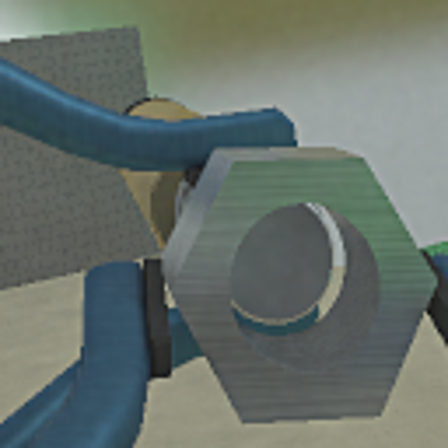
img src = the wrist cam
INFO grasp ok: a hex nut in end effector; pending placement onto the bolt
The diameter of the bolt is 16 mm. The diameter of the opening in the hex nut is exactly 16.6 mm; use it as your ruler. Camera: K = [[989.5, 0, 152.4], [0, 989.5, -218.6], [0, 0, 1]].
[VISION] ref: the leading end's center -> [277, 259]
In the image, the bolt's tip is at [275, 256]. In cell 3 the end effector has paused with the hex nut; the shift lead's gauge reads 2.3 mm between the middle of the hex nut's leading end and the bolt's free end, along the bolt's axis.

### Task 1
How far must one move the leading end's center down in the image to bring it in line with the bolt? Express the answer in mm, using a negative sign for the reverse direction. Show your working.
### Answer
Leading end at [277, 259], bolt at [275, 256]
Gap along the axis ≈ 2.3 mm
Pushed straight on, it lands at [273, 256]
Its miss has a component of 0.0 px up in the image
Scale that way ≈ 8.85 px/mm
Offset = 0.0 / 8.85 = 0.0 mm
So: 0.0
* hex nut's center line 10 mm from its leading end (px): [297, 278]
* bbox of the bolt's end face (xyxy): [217, 193, 332, 320]
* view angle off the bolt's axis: 16°
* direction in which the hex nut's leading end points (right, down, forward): [-0.10, 0.26, 0.96]
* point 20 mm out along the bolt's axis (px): [316, 295]
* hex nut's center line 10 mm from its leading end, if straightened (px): [297, 278]
